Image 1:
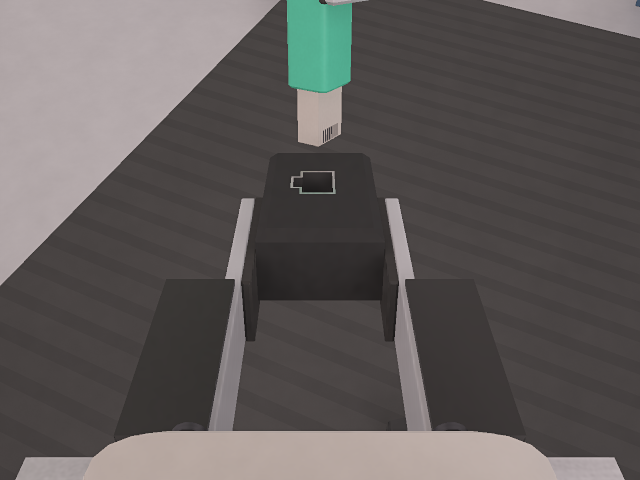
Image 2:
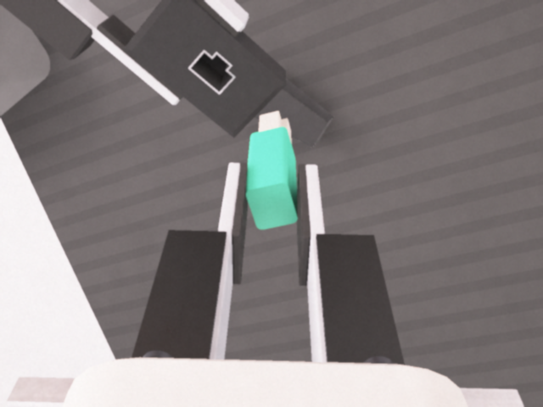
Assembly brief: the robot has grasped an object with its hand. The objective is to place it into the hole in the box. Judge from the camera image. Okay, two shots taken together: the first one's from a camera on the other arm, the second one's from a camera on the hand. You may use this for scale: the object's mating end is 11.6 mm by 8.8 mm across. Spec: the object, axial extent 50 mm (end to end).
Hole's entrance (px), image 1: (317, 182)
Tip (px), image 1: (319, 138)
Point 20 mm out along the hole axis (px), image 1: (317, 100)
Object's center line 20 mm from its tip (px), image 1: (319, 65)
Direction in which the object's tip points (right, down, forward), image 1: [0.00, 0.88, 0.48]
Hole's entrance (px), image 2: (211, 72)
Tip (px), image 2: (273, 128)
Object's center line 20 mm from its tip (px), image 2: (273, 155)
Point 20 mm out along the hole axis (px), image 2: (205, 95)
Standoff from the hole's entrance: 1 mm
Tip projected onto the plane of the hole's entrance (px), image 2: (273, 127)
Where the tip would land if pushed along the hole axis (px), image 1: (319, 141)
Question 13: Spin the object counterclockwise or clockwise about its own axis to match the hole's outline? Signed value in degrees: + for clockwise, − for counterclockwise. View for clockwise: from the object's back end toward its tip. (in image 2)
-33
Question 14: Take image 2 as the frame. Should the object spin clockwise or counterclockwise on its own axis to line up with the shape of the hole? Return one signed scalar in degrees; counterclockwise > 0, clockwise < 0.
33
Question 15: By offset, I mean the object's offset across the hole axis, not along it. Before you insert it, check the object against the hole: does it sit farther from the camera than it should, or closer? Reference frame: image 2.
Farther
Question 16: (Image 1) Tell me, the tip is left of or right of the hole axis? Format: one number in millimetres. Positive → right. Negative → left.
1
